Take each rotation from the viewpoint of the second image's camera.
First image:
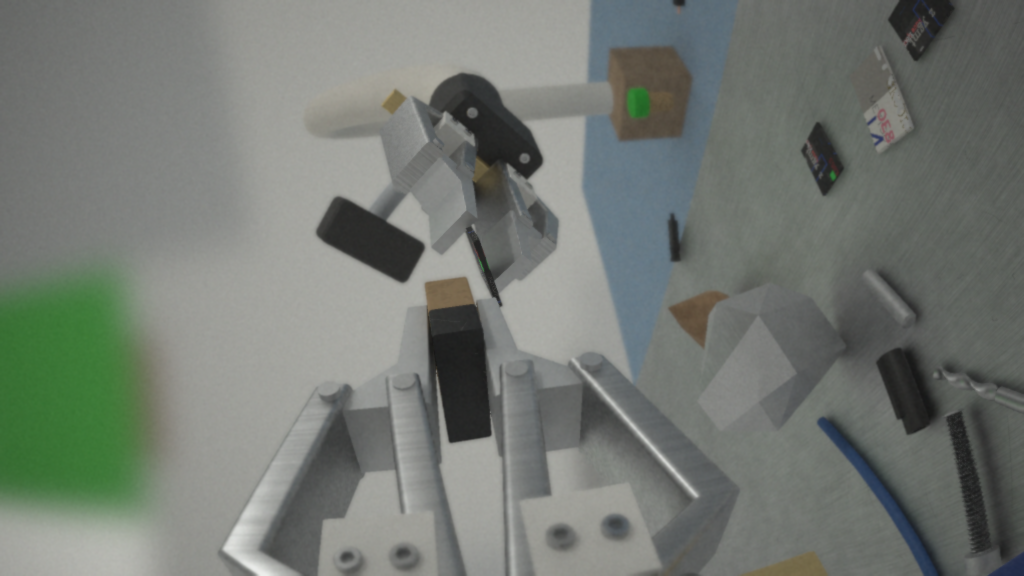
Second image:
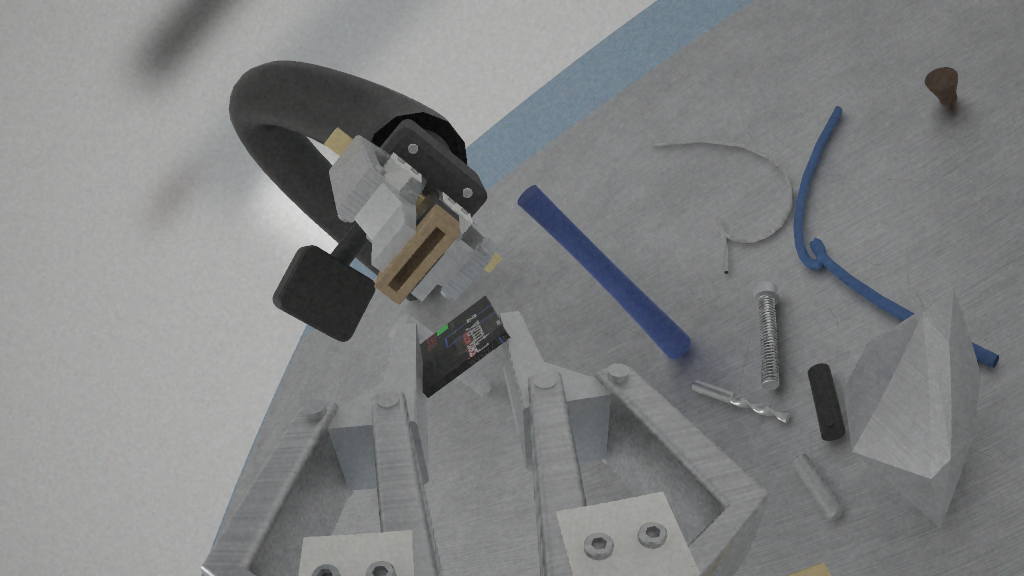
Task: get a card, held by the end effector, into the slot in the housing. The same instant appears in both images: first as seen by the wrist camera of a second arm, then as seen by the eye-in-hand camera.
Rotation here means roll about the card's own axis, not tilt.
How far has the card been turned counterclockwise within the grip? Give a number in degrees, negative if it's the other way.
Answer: 30
